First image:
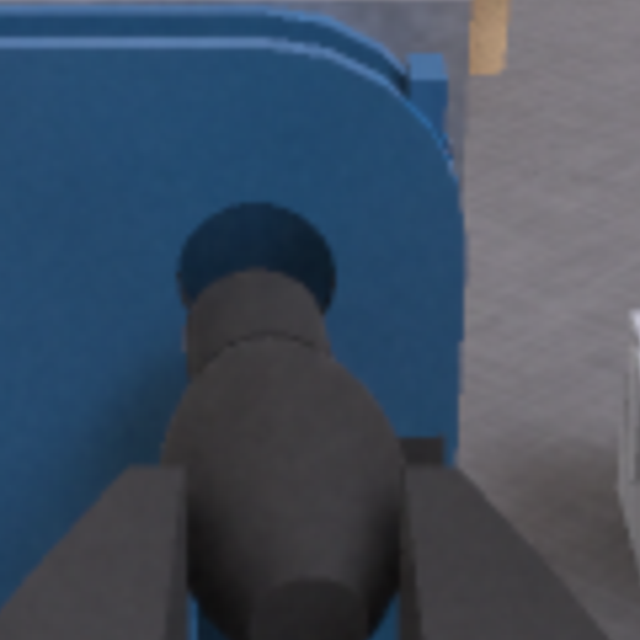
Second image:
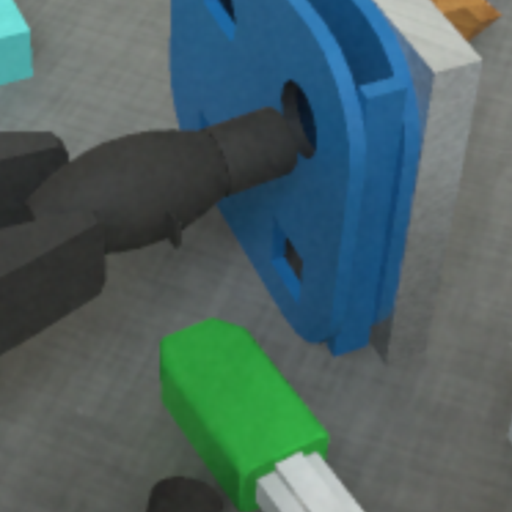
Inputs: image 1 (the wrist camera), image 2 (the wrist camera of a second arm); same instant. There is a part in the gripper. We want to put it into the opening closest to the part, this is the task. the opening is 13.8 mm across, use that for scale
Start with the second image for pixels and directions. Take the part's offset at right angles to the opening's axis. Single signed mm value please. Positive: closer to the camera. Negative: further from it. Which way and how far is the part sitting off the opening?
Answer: -2.8
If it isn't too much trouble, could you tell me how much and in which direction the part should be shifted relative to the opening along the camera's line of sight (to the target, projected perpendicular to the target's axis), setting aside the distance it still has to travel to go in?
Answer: 2.8 mm toward the camera
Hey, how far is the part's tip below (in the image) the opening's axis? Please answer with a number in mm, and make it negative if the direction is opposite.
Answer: 2.4
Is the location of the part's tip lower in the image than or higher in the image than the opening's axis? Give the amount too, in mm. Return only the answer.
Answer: lower, 2.4 mm
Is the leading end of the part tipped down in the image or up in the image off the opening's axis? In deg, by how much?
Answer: up, 4 degrees
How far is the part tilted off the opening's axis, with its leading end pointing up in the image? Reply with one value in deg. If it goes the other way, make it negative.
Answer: 4
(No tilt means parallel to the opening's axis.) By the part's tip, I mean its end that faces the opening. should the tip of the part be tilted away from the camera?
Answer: no
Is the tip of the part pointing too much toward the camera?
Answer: No
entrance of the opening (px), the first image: (256, 277)
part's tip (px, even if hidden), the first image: (253, 332)
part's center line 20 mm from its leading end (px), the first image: (274, 443)
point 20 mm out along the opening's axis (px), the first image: (252, 380)
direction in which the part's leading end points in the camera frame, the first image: [-0.10, -0.49, 0.87]
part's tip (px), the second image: (279, 139)
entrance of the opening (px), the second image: (298, 119)
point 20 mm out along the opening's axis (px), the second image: (188, 148)
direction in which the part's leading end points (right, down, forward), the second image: [0.86, -0.26, 0.44]
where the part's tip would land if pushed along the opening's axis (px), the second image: (296, 134)
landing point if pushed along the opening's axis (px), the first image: (254, 316)
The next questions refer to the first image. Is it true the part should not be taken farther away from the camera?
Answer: Yes
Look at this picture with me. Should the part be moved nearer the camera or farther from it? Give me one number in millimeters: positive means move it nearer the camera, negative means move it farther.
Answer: +3.7 mm
